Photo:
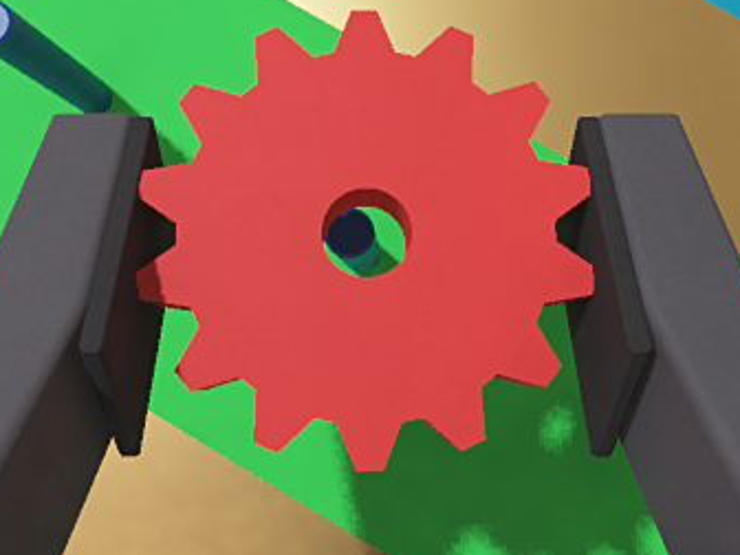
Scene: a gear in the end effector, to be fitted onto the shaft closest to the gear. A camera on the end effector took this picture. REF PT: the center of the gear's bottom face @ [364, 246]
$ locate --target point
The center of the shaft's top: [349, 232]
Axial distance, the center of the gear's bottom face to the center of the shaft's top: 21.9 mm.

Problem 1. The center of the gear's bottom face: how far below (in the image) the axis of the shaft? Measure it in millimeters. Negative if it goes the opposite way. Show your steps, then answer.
Leading end at [364, 246], shaft at [349, 232]
Gap along the axis ≈ 21.9 mm
Pushed straight on, it lands at [370, 257]
Its miss has a component of 25.2 px toward the bottom of the picture
Scale that way ≈ 7.47 px/mm
Offset = 25.2 / 7.47 = 3.4 mm
Answer: 3.4
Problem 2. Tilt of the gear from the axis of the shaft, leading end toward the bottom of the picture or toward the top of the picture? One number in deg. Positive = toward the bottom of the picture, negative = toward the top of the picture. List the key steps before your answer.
Leading end at [364, 246]
10 mm back along its center line: [366, 233]
If it were straight, that would be at [361, 240]
The difference has a component of 6.3 px toward the top of the picture
At about 9.92 px/mm, that's 6.3 / 9.92 = 0.6 mm
Its upper end leans asin(0.6 / 10) = 3° that way, so its leading end points toward the bottom of the picture
Answer: 3
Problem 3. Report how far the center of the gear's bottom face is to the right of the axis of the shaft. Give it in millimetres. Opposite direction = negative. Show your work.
Leading end at [364, 246], shaft at [349, 232]
Gap along the axis ≈ 21.9 mm
Pushed straight on, it lands at [370, 257]
Its miss has a component of 20.9 px right
Scale that way ≈ 7.49 px/mm
Offset = 20.9 / 7.49 = 2.8 mm
Answer: 2.8
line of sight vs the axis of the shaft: 5 degrees
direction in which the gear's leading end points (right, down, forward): [-0.02, 0.14, 0.99]
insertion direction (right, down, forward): [0.03, 0.08, 1.00]
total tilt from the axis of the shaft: 5 degrees
